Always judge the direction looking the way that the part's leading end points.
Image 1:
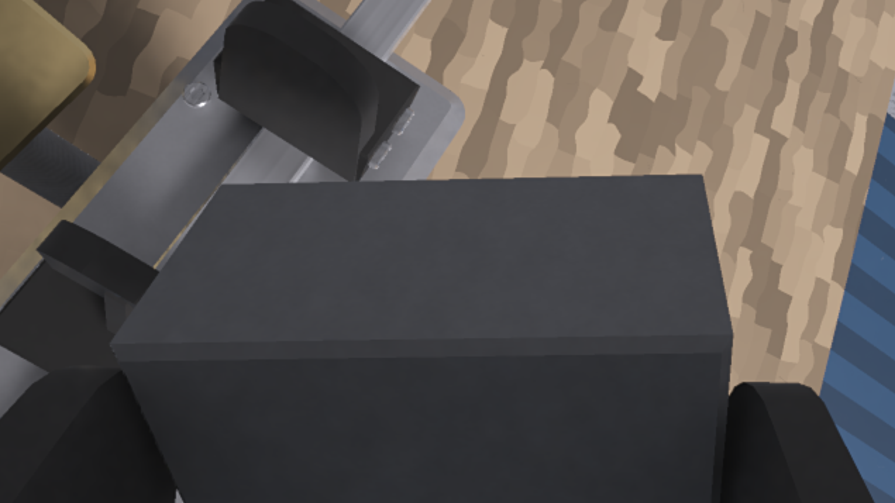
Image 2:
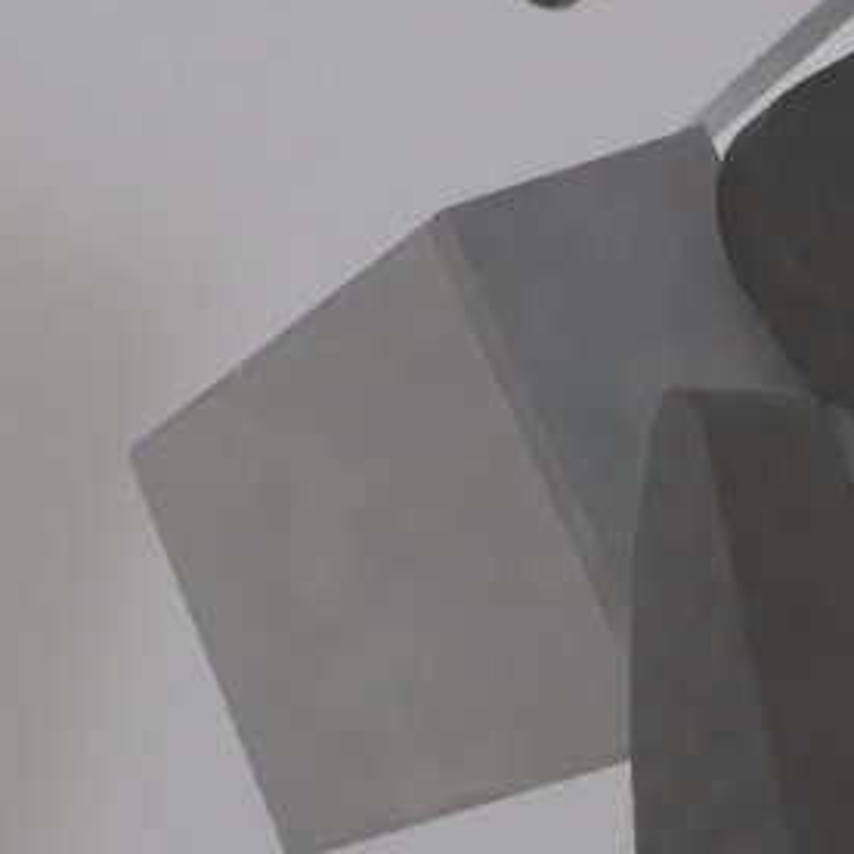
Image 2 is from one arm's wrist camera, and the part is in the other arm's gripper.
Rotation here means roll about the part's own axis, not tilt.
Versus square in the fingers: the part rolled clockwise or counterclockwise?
counterclockwise
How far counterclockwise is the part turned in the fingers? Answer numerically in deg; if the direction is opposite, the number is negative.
6
